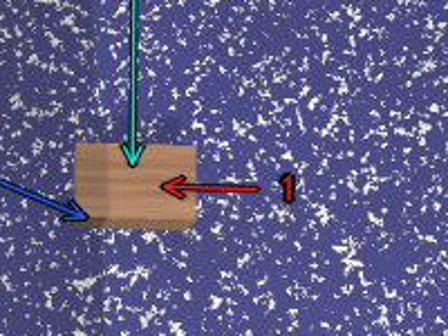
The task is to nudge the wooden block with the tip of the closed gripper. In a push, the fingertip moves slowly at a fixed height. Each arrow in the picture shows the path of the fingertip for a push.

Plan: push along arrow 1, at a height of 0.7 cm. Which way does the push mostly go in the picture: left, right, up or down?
left

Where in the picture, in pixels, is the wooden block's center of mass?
(132, 187)

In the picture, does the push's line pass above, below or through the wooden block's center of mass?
Through it

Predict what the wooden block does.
It slides along with almost no turn.
